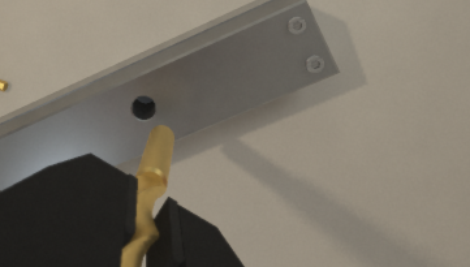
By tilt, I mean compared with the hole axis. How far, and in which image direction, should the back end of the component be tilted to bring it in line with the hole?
5° to the right
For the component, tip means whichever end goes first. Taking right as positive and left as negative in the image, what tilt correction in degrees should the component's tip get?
-5°
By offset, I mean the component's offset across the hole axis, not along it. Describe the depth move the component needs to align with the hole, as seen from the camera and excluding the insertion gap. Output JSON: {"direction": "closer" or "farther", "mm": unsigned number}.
{"direction": "closer", "mm": 4}
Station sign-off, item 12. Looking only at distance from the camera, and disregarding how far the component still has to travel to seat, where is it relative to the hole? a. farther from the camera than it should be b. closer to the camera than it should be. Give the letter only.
a
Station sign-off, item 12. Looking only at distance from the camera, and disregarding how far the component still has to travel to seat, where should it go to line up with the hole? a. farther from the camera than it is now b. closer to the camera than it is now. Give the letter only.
b
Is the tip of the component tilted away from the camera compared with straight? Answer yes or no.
yes
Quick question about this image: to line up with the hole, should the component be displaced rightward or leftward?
It should be displaced leftward.
